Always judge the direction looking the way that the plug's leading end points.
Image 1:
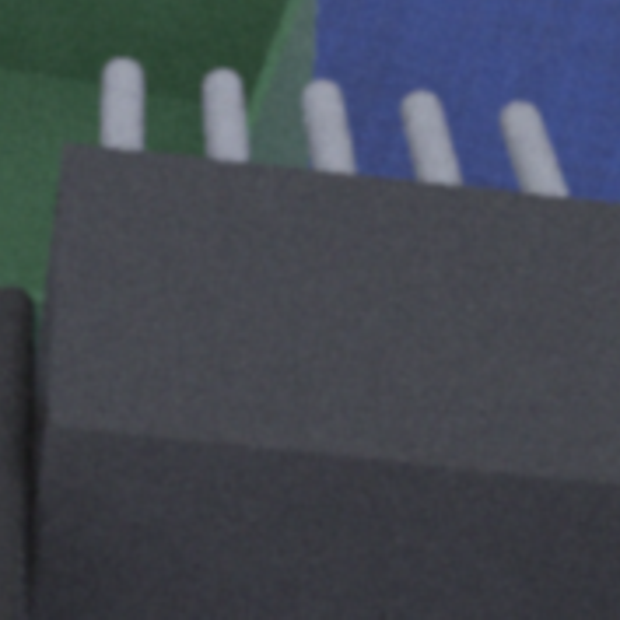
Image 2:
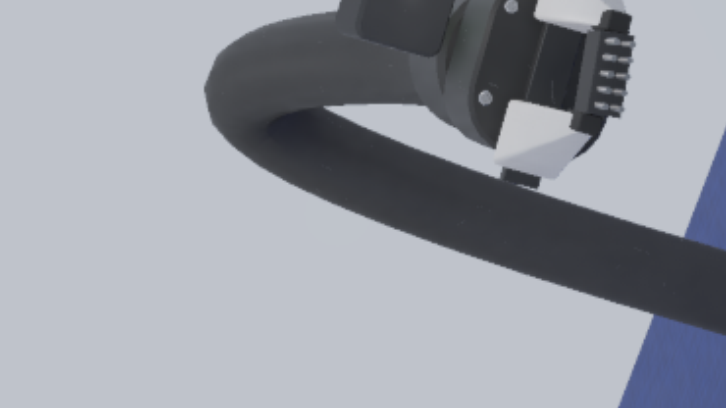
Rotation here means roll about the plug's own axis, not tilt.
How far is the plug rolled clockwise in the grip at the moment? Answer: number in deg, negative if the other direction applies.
7
